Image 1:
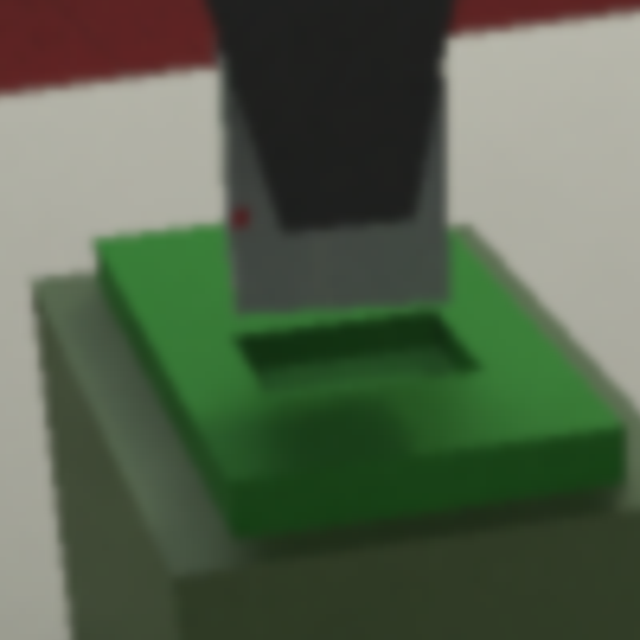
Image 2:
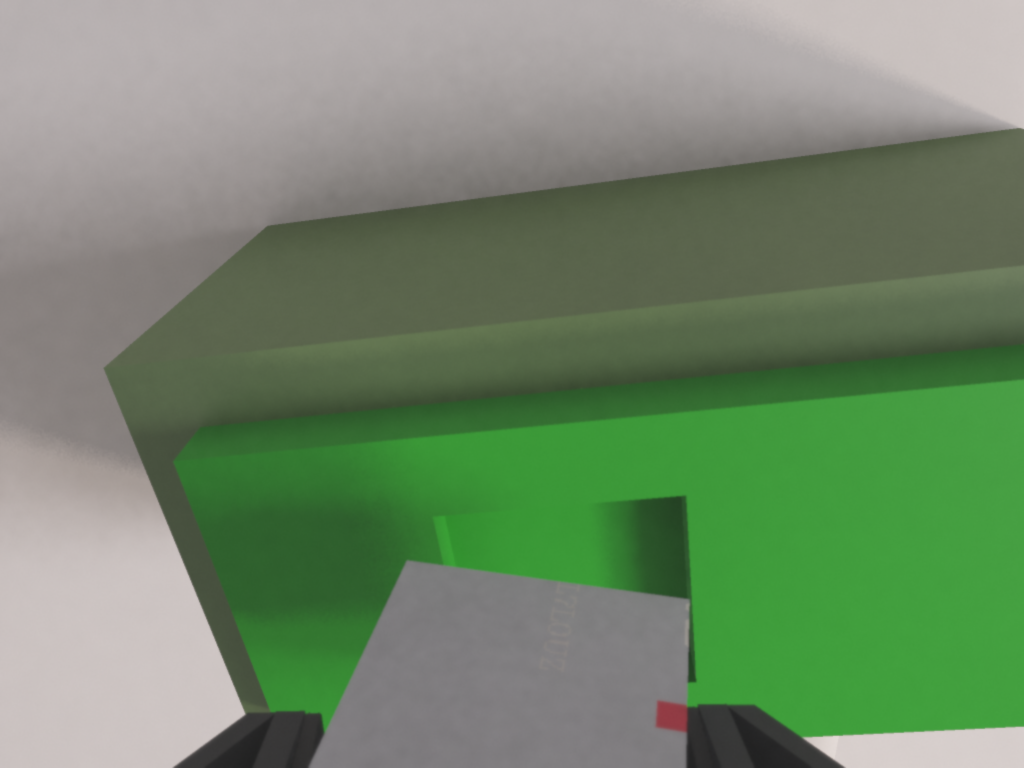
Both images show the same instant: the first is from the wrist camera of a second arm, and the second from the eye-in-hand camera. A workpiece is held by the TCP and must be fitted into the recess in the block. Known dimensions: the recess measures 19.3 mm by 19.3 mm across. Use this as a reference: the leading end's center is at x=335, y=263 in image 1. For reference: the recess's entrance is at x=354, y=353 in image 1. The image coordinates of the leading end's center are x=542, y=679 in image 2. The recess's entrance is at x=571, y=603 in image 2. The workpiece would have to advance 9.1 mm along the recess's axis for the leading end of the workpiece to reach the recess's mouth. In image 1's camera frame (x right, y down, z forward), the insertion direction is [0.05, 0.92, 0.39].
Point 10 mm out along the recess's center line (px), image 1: x=346, y=246
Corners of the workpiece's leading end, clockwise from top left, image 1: x=224, y=225, x=429, y=214, x=450, y=303, x=235, y=315
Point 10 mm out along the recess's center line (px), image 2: x=572, y=702
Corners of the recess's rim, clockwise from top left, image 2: x=432, y=516, x=686, y=495, x=696, y=682, x=473, y=695
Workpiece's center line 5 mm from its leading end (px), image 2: x=528, y=739
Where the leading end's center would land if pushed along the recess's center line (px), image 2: x=544, y=590
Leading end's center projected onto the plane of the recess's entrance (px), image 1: x=343, y=361
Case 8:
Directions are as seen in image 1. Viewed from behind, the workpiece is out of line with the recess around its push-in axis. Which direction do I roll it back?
Counterclockwise
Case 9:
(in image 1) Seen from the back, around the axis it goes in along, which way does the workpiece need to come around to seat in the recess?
Counterclockwise
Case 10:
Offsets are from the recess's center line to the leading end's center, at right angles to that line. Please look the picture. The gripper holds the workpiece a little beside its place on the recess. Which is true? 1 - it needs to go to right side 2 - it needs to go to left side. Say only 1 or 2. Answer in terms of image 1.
1
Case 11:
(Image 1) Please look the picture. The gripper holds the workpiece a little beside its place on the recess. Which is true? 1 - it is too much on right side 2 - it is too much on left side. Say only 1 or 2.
2
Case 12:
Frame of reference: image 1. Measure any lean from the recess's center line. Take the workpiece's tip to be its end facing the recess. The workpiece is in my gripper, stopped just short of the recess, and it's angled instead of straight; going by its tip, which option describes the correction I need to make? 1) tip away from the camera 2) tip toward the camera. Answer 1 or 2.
2
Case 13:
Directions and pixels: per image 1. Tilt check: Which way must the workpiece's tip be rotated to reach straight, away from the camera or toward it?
The tip must be rotated 9° toward the camera.
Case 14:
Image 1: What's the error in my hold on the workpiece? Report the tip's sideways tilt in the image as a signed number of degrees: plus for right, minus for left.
-2°
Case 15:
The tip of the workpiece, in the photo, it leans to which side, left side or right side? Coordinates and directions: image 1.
left
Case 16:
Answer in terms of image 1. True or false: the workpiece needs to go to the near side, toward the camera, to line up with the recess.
False
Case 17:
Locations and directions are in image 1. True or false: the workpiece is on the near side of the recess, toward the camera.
True
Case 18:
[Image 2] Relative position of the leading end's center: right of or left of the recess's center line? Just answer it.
Left
